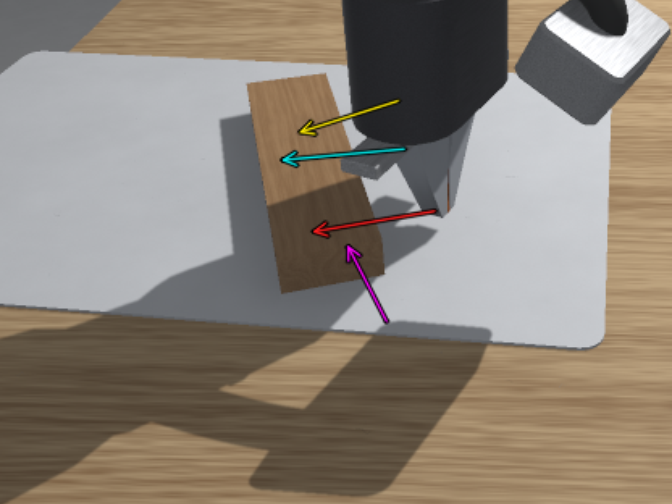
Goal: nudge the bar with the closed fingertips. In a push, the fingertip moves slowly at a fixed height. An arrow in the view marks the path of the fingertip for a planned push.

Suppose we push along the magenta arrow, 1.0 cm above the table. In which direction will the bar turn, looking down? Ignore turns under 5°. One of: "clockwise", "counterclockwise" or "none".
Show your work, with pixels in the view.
The push goes from (386, 321) to (348, 246).
In the view, it goes mostly up.
The center of mass is at (306, 166).
The push's line passes through the center of mass.
Pushing up, through the center of mass, slides it with almost no turn.
Answer: none
